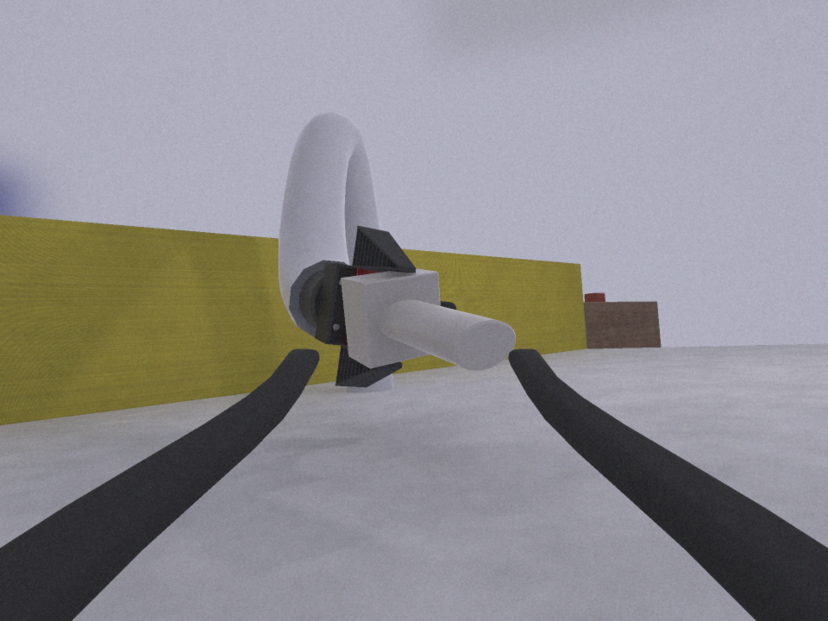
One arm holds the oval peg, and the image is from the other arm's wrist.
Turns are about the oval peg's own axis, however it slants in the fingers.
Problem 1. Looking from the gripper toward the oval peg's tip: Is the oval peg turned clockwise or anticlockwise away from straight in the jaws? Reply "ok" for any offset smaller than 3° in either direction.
Clockwise
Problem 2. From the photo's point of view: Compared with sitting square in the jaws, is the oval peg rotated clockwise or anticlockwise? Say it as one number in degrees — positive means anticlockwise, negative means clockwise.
16
